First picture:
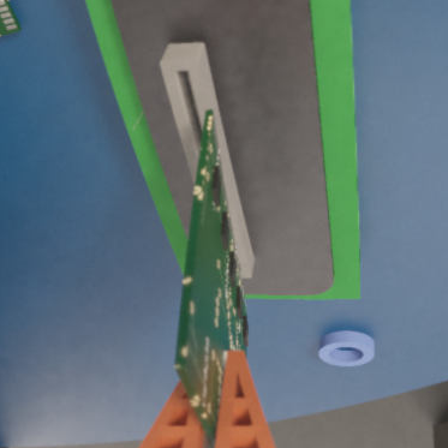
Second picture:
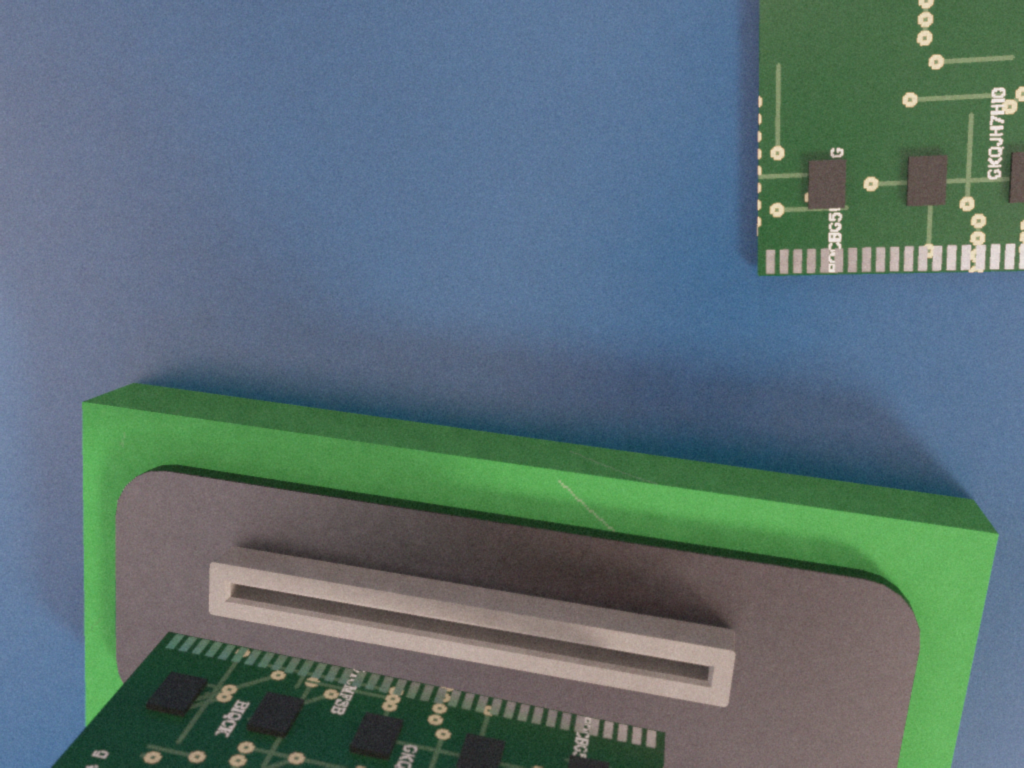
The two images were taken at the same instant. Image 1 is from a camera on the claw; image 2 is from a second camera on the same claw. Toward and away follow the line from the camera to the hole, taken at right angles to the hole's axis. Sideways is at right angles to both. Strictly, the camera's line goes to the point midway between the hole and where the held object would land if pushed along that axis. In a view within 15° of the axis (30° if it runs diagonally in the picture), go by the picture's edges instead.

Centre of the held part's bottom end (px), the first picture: (229, 225)
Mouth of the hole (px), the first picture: (212, 189)
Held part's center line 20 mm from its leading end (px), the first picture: (225, 288)
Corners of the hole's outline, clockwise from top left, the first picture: (177, 76), (187, 75), (239, 270), (232, 270)
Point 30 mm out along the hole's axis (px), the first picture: (190, 284)
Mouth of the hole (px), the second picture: (458, 631)
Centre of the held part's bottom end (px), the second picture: (409, 684)
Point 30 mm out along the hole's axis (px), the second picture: (397, 738)
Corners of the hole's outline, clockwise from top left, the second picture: (233, 585), (703, 667), (701, 682), (233, 599)
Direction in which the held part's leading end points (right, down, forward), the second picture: [0.16, -0.32, 0.93]
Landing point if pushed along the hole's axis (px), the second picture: (426, 656)
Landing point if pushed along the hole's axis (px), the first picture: (233, 201)
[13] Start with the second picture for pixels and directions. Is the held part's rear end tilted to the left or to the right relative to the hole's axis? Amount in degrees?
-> 5° right
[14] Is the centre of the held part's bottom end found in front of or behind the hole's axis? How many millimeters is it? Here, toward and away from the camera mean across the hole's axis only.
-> 6.5 mm behind
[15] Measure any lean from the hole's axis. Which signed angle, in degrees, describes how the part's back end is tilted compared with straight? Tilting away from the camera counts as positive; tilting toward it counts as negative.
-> +5°
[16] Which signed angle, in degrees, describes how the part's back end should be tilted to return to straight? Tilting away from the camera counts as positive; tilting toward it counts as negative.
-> -5°
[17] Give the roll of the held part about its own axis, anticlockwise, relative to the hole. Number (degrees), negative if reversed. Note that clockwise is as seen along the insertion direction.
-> -3
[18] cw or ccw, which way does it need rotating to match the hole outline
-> ccw
